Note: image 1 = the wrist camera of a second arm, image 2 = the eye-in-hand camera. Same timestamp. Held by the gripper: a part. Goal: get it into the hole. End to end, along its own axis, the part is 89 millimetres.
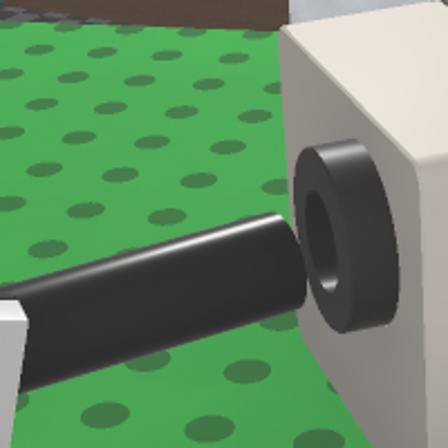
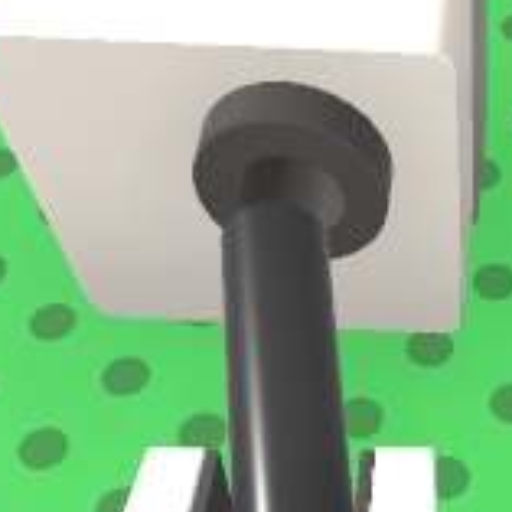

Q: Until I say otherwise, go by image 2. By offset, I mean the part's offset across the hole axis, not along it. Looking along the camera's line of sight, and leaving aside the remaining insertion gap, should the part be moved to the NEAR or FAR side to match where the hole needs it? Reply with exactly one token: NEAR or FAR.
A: NEAR
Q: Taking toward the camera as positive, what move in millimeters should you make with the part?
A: 4 mm
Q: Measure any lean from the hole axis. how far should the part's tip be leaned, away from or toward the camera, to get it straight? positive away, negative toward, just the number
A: -4°
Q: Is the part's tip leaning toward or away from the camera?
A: It's leaning away from the camera.
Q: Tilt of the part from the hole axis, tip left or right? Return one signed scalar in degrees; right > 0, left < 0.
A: -11
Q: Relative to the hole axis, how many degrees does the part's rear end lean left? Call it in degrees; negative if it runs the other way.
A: -11
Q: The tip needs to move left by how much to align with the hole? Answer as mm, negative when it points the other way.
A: -1
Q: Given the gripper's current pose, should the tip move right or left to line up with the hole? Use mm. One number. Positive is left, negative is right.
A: -1
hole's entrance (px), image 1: (320, 240)
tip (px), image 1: (282, 261)
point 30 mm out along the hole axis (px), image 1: (128, 277)
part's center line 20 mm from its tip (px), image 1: (164, 295)
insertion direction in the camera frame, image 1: [0.97, -0.19, 0.18]
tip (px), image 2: (274, 241)
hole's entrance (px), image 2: (290, 197)
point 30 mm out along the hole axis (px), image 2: (259, 363)
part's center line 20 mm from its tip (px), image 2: (282, 349)
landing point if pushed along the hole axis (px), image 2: (280, 212)
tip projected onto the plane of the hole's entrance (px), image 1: (317, 254)
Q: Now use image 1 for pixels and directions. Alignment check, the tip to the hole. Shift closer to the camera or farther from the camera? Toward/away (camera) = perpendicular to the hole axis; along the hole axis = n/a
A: closer
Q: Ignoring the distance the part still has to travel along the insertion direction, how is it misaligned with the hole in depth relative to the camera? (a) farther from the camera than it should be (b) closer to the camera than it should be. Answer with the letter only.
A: a
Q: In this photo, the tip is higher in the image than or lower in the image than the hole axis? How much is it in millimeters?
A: 2 mm lower
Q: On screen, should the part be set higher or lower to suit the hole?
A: higher
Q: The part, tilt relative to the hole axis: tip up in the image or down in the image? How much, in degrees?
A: 5° up
